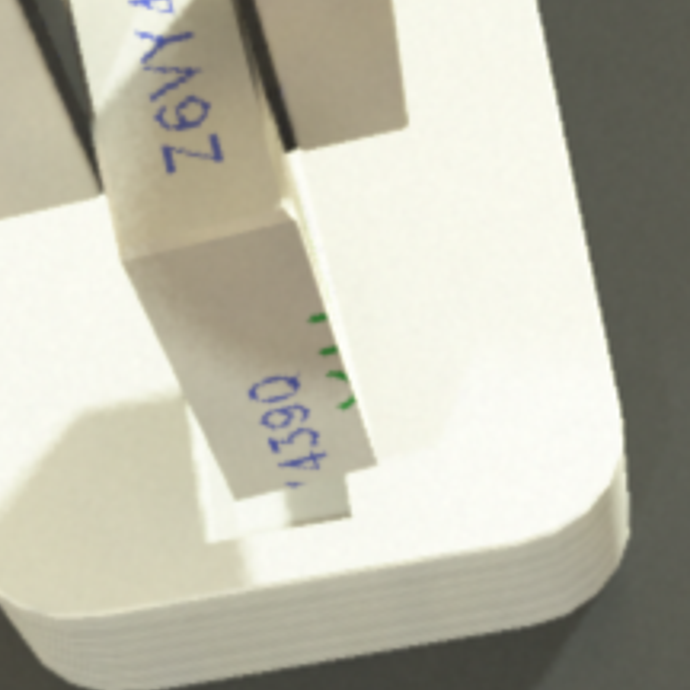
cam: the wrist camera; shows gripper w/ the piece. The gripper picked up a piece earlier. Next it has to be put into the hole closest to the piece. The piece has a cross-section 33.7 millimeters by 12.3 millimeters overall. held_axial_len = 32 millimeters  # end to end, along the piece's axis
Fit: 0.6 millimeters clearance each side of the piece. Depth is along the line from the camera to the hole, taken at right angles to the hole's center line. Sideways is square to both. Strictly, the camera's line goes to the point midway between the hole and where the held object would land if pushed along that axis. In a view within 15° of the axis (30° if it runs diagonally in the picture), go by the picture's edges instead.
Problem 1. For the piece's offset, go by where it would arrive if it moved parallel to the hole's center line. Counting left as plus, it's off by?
-2.5 mm

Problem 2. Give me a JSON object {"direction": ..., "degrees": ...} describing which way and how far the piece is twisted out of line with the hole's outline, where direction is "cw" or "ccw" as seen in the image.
{"direction": "ccw", "degrees": 5}

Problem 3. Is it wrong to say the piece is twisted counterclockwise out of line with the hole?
No

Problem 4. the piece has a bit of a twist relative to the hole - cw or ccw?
ccw

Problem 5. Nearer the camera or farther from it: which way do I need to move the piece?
Farther from it.
